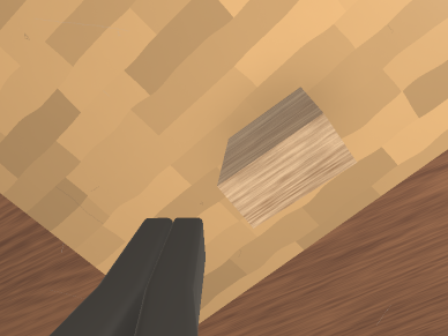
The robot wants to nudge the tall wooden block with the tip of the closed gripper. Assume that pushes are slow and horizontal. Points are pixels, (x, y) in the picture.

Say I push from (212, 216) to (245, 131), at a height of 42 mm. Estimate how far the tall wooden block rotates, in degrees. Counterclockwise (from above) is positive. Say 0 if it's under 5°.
-37
